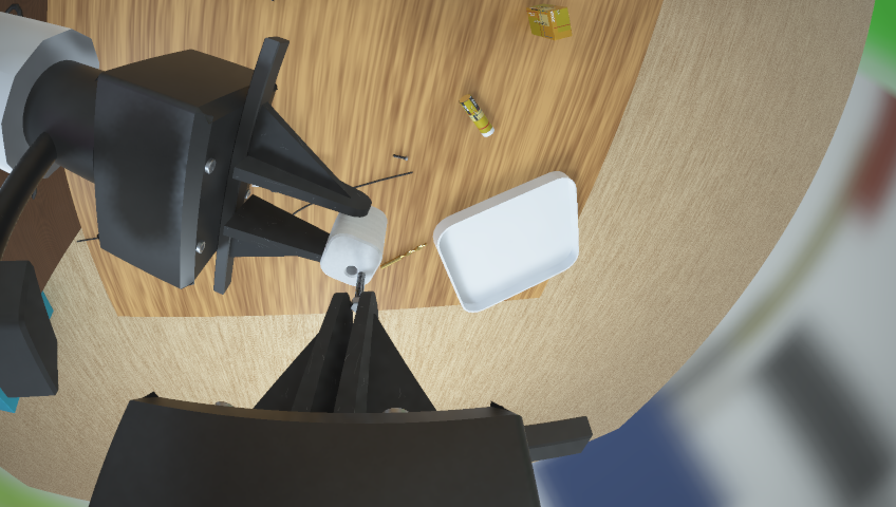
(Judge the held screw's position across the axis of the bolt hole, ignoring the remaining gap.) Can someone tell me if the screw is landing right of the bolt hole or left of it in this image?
It's landing right of it.

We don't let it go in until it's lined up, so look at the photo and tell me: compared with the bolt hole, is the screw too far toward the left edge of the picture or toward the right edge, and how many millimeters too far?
Toward the right edge, 3.7 mm

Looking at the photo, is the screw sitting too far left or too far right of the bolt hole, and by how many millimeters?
Too far right, 3.7 mm

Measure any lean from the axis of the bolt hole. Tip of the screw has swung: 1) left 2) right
1

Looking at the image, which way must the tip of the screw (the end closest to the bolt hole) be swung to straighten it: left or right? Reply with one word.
right

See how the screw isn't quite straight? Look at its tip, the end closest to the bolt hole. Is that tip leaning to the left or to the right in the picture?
Left
